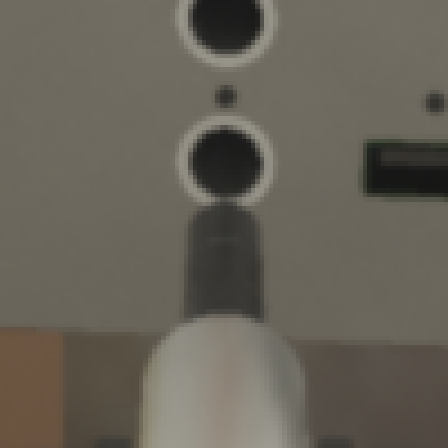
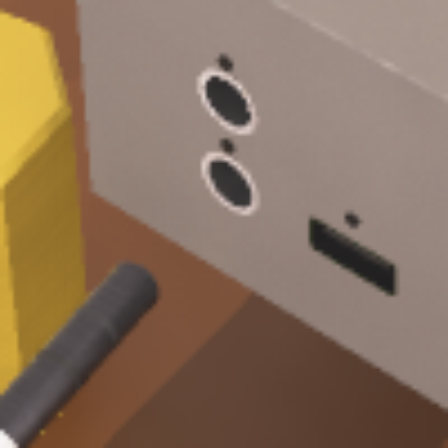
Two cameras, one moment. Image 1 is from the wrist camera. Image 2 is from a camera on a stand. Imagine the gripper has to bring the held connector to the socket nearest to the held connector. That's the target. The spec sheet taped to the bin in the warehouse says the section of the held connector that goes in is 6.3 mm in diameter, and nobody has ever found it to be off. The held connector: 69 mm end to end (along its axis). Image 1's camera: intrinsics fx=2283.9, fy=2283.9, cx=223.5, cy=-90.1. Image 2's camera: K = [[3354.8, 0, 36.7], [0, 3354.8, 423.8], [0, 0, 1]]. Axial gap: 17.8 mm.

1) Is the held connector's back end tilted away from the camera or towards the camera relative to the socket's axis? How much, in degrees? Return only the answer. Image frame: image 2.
towards, 1.4 deg

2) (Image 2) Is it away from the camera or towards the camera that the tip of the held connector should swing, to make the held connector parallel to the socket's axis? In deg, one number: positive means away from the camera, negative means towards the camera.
-1.4

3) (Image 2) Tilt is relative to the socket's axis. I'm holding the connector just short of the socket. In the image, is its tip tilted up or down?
Up

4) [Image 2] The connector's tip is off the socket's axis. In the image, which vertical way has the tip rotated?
Up

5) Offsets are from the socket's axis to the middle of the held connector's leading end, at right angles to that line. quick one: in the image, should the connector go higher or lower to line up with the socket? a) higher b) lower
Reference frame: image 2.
a
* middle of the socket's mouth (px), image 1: (225, 163)
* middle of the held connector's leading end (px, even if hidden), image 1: (223, 232)
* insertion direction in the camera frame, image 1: [0.11, -0.19, 0.98]
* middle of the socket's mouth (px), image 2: (230, 183)
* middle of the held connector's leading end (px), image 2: (142, 277)
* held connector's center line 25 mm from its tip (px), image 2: (15, 420)
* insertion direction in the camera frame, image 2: [0.68, -0.59, 0.44]
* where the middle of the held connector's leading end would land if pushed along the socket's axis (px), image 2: (241, 192)
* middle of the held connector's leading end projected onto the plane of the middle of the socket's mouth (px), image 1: (245, 168)

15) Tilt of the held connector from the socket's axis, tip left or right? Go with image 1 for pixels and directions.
left
